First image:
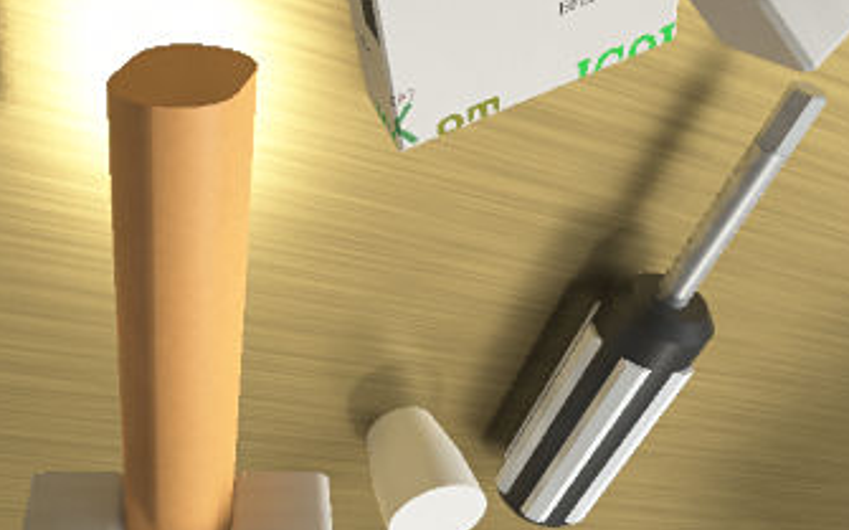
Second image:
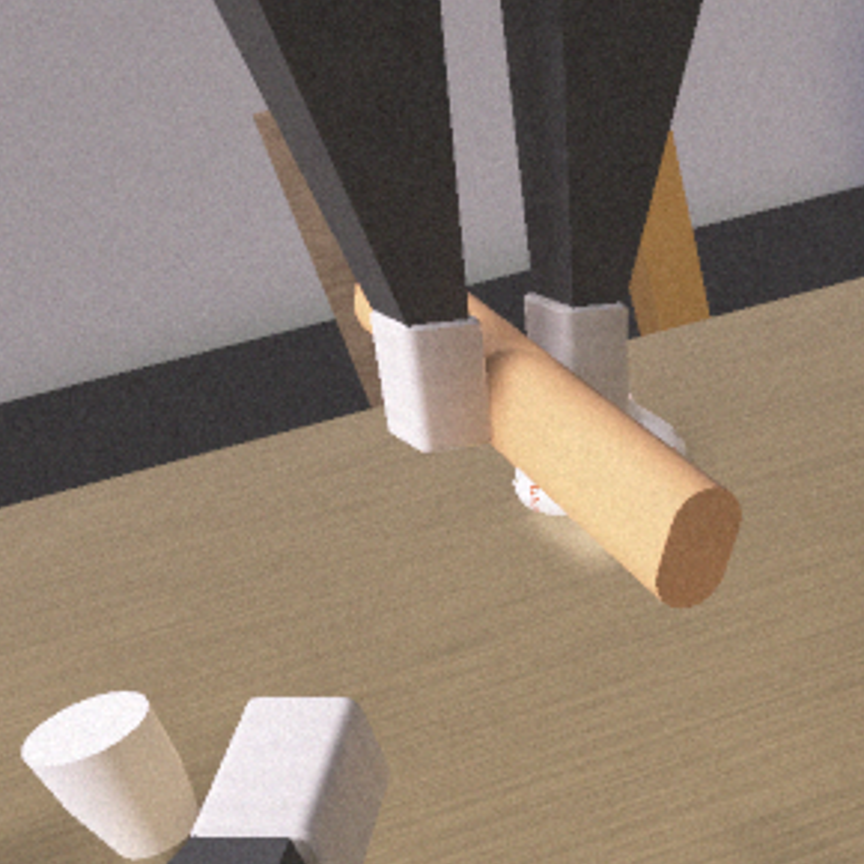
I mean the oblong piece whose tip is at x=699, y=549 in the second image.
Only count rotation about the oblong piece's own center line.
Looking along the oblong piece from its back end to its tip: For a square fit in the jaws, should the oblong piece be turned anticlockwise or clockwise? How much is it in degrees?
Clockwise, 15°
